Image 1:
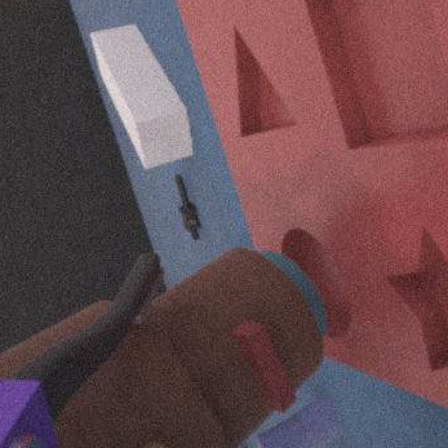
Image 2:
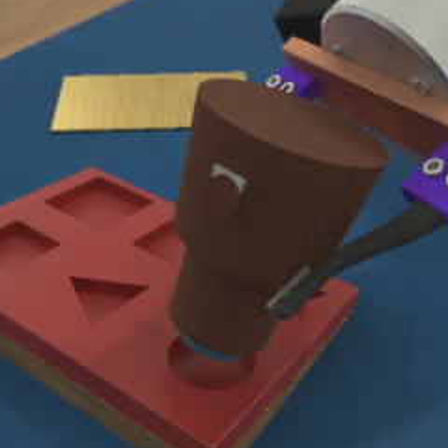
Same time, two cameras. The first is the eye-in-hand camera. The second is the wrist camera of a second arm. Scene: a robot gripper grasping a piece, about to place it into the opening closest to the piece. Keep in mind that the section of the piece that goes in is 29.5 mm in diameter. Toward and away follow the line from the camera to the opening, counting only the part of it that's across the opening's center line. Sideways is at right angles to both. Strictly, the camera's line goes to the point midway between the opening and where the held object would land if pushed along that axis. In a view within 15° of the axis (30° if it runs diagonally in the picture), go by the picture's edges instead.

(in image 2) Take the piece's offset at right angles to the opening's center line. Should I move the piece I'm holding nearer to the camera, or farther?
I should move it nearer.

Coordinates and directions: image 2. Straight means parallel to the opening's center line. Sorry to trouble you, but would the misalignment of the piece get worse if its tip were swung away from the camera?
No

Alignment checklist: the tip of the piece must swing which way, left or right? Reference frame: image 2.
right

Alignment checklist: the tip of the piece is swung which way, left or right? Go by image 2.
left

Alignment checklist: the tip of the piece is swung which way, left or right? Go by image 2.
left
